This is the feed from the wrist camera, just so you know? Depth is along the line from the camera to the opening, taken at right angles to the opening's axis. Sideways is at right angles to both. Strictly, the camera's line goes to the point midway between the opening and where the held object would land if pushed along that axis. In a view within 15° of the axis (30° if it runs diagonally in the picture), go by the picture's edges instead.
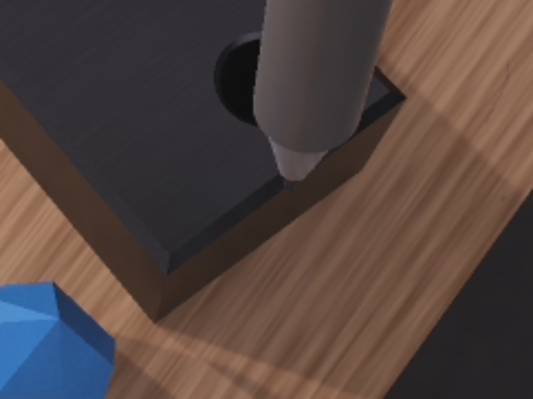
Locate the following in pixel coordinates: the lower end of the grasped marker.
[290, 186]

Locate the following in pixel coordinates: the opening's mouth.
[267, 79]

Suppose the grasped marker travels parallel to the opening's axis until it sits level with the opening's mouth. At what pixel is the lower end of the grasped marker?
[286, 193]

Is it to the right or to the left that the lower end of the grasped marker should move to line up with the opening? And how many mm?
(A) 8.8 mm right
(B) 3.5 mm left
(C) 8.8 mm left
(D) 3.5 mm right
C

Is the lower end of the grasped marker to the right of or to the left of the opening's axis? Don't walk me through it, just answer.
Right

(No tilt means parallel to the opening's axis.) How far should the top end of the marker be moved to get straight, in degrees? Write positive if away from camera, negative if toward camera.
-6.4°

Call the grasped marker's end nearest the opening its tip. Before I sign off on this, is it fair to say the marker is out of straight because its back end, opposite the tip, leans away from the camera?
Yes

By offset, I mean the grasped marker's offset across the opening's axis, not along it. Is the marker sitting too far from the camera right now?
No

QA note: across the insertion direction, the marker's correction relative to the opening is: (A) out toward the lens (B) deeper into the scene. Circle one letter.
B

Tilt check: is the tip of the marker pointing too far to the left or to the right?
right

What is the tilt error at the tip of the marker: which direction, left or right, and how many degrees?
Right, 4.8°

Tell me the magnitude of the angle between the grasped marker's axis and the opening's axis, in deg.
8.0°
